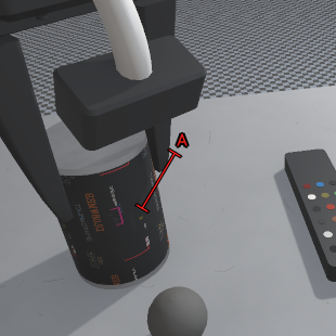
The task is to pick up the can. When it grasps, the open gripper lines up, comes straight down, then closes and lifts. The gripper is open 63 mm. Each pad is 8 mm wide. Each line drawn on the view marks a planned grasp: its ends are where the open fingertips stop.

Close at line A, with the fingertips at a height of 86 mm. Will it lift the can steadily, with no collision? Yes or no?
No
